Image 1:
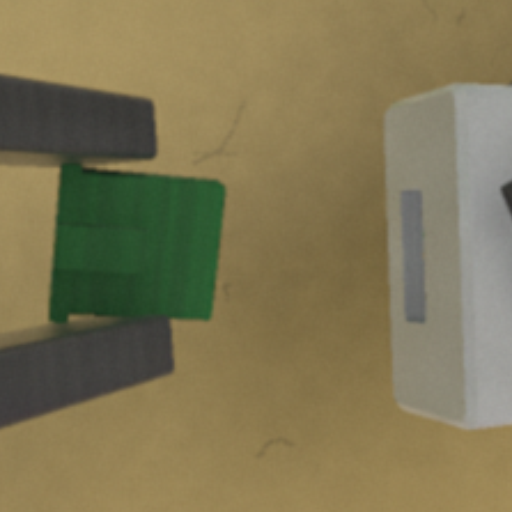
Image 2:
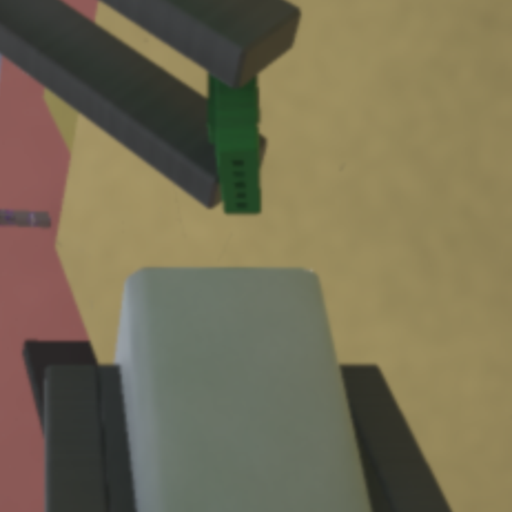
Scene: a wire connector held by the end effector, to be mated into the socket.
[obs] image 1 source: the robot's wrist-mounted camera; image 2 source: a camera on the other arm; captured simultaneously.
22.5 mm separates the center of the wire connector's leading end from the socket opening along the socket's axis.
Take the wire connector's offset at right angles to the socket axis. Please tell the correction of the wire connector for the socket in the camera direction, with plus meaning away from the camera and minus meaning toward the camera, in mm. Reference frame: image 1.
-5.1 mm
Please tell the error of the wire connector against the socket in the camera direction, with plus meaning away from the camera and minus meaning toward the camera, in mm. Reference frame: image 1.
+5.1 mm
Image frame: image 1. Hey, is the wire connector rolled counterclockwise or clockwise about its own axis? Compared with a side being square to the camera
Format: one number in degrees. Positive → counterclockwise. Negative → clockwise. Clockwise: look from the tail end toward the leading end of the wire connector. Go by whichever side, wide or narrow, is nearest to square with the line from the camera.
-11
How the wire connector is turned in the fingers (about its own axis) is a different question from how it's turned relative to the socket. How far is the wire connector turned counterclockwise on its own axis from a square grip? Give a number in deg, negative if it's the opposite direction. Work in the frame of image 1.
-12
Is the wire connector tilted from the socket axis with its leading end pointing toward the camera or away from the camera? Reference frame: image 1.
toward
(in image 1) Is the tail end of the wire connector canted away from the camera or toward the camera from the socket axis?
away
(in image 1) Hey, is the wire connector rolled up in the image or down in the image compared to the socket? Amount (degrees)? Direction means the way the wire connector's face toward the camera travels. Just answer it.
12° down
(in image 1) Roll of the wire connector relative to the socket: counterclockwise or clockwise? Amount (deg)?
12° clockwise
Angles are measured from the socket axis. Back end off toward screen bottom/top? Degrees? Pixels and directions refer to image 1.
Toward screen top, 6°
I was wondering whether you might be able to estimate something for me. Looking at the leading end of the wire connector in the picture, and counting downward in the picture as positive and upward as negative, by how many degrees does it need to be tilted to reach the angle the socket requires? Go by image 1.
-6°
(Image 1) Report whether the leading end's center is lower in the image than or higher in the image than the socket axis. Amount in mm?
1.6 mm higher
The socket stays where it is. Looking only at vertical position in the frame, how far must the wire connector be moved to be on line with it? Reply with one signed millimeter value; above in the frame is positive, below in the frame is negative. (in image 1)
-1.6 mm
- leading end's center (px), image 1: [215, 249]
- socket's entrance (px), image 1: [413, 255]
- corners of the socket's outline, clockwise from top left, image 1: [400, 190], [421, 187], [426, 324], [404, 321]
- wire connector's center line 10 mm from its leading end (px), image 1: [125, 243]
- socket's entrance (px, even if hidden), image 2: [218, 354]
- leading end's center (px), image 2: [239, 184]
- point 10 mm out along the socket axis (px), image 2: [208, 276]
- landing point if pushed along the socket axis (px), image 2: [267, 347]
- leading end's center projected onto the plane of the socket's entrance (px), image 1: [392, 243]
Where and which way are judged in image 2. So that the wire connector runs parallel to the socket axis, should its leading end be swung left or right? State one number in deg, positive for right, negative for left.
7
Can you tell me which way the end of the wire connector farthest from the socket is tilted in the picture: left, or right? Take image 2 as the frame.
Right
